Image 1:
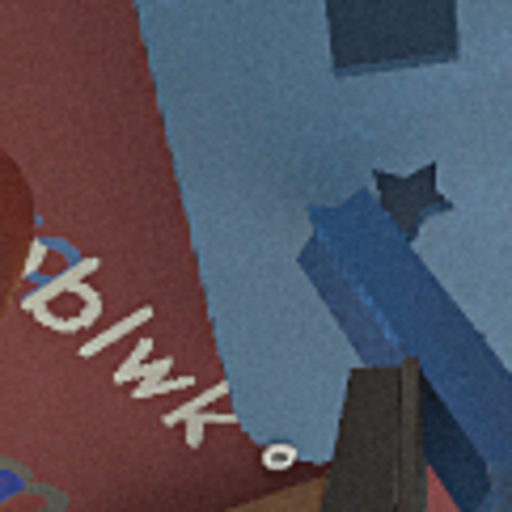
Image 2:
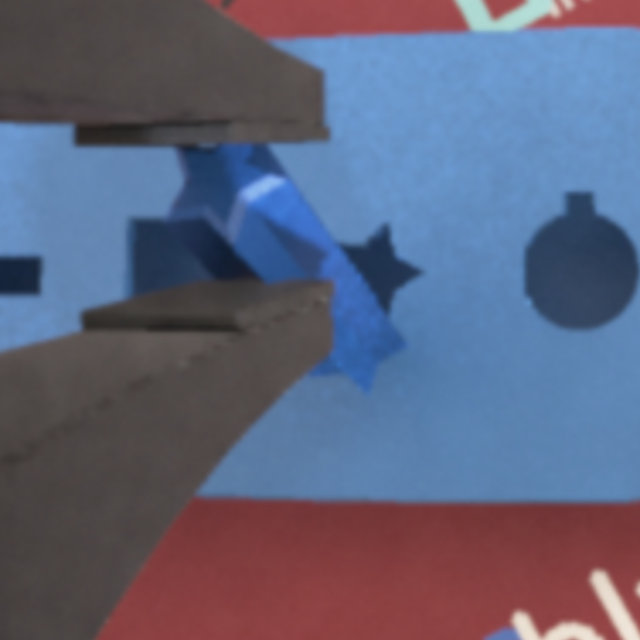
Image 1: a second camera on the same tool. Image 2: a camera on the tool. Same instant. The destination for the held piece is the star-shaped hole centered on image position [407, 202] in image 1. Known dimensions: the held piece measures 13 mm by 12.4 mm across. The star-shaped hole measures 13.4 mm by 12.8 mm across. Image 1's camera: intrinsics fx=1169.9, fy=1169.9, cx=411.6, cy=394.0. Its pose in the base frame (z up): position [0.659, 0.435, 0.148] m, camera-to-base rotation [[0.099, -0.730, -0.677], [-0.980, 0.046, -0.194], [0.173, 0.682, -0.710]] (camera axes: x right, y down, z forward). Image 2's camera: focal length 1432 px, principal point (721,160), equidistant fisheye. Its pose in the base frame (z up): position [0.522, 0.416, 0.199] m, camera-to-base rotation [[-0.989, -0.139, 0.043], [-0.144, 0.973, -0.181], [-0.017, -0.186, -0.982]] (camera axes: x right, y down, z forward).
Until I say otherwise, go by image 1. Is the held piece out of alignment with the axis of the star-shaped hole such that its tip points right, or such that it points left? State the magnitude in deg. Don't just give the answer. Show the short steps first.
Tip at (337,227)
30 mm back along its center line: (436,364)
If it were straight, that would be at (372,382)
The difference has a component of 66.5 px right
At about 8.88 px/mm, that's 66.5 / 8.88 = 7.5 mm
Its rear end leans asin(7.5 / 30) = 14° that way, so its tip points left
=> Left, 14°
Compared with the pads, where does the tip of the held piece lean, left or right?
Left
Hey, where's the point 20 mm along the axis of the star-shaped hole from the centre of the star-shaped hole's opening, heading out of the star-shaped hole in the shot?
(435,295)
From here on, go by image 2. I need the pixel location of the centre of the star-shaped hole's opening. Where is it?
(370,273)
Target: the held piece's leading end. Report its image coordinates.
(357,348)
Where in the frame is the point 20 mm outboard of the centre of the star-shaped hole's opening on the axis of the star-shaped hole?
(327,254)
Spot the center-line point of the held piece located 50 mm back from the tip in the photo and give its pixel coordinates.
(222,183)
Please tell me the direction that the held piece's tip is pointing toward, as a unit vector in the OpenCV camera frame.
[0.03, 0.43, 0.90]
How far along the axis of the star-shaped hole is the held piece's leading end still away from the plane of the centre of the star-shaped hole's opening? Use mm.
4.0 mm
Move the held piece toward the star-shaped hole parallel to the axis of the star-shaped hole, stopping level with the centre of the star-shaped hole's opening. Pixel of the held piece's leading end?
(366,350)
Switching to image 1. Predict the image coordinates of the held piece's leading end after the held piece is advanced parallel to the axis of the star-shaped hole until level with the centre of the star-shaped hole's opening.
(334,210)
